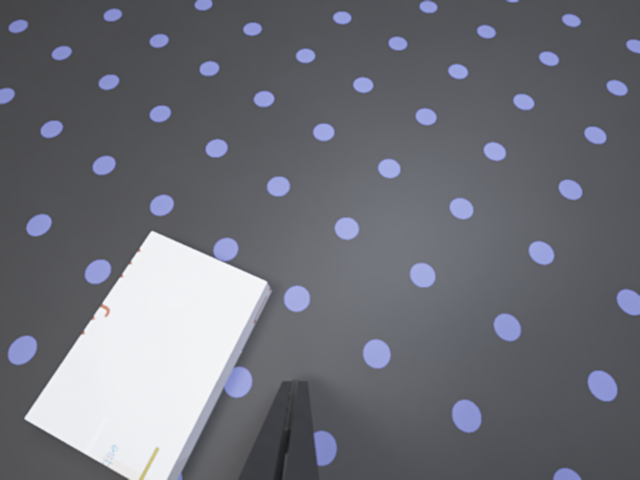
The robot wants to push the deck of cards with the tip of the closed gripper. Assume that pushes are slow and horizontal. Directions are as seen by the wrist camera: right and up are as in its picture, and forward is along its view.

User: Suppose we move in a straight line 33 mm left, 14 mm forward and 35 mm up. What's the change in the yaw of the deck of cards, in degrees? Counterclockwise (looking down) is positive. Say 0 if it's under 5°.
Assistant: 20

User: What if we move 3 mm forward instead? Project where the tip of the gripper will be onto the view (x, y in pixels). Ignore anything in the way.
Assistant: [295, 386]
